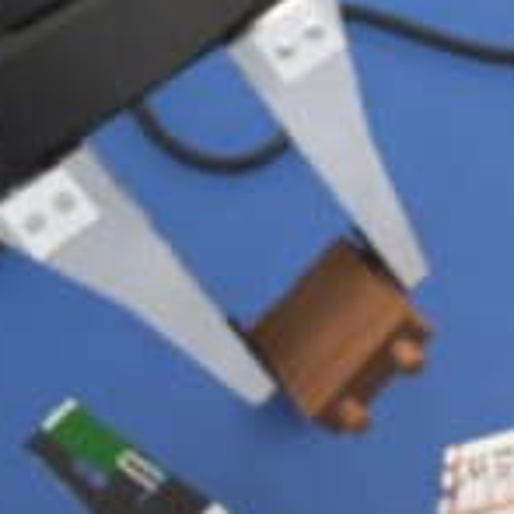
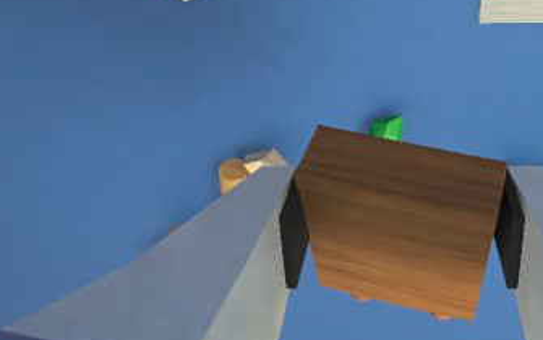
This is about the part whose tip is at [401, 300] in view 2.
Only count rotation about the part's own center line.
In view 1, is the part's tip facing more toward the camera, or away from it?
Toward

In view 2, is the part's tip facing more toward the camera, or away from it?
Away

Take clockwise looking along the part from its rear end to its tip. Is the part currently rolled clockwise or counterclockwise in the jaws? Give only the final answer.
Clockwise

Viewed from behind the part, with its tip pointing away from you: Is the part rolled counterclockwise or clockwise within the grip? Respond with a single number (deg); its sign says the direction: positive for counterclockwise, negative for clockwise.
-15

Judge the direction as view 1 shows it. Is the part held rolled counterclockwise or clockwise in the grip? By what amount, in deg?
Counterclockwise, 15°
